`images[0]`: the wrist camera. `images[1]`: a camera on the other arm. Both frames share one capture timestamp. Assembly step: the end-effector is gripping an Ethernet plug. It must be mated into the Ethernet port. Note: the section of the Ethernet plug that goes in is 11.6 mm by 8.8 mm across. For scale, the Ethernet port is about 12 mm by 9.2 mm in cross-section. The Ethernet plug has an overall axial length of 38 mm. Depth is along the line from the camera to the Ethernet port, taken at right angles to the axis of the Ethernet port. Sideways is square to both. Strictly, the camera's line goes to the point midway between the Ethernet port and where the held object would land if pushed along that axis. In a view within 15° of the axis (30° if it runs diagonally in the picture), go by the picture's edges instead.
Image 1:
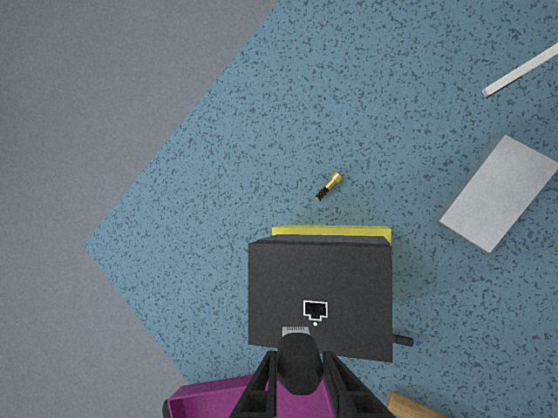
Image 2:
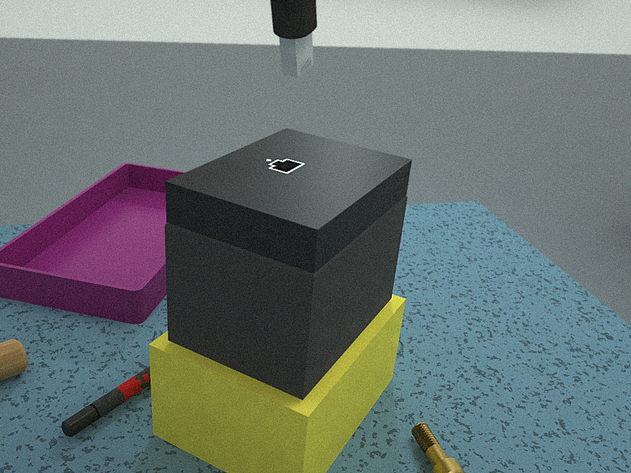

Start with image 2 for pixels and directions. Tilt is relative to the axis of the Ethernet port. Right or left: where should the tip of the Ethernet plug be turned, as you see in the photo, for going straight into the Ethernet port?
left

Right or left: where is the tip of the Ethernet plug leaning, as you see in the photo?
right

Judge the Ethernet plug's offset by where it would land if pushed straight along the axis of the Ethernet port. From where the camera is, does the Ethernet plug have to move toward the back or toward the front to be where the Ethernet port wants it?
front

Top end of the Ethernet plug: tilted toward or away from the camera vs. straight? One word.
toward

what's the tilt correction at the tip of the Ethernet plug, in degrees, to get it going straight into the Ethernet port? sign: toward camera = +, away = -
+13.9°

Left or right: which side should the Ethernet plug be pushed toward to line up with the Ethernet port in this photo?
left

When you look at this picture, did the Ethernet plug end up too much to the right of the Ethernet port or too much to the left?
right

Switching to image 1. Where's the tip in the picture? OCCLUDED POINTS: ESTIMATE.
[295, 333]

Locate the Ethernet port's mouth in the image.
[315, 308]

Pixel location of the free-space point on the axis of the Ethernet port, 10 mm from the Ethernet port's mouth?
[312, 314]

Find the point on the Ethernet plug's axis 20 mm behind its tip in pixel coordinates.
[298, 355]

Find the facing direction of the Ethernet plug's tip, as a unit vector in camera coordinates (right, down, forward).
[0.00, 0.02, 1.00]

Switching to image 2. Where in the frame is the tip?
[298, 69]

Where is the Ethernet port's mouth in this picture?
[287, 166]

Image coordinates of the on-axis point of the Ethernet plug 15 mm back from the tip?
[295, 29]

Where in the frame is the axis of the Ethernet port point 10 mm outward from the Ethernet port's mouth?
[288, 141]

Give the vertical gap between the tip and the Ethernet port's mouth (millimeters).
37

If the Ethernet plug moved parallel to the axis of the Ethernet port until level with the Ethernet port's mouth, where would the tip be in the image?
[291, 163]

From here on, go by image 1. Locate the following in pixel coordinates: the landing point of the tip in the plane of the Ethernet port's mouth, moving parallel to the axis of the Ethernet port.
[309, 308]

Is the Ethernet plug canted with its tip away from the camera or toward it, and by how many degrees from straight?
Tip away from the camera, 7.4°

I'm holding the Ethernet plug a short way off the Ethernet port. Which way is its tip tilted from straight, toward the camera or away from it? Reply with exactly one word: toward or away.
away
